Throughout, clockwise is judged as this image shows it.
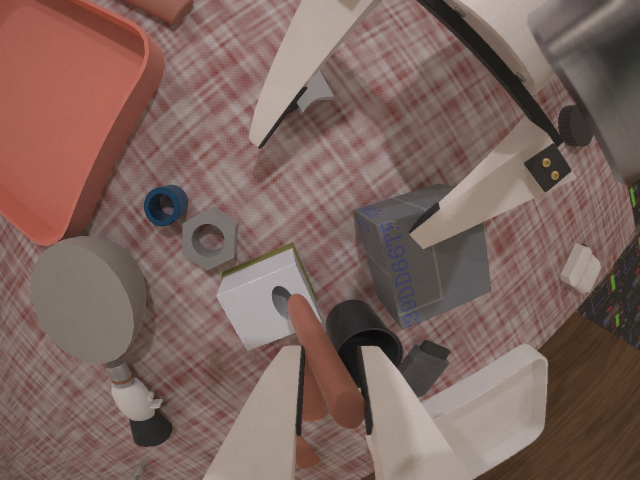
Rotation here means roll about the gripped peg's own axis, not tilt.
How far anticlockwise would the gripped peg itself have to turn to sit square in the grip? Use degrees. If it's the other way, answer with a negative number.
-17

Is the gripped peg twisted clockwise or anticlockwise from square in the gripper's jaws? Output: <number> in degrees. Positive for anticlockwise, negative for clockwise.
+17
